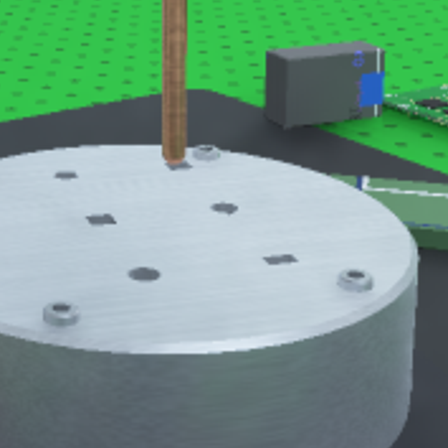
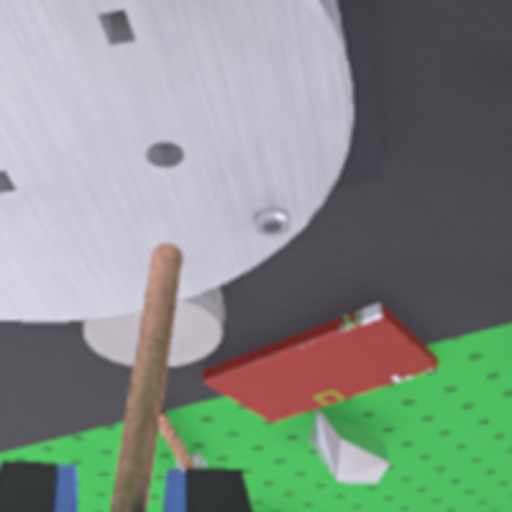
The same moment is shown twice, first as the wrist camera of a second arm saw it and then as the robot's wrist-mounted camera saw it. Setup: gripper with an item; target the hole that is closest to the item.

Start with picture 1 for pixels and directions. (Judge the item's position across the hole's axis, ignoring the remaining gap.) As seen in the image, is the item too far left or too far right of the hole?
Too far right

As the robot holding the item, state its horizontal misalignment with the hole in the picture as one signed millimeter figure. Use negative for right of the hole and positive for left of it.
-6 mm

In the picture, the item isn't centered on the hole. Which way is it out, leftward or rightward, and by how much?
Rightward, 6 mm

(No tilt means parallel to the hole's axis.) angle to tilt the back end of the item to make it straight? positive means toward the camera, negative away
+7°

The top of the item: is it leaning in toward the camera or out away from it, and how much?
Out away from the camera, 7 degrees

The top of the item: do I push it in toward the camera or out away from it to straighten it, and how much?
In toward the camera, 7 degrees
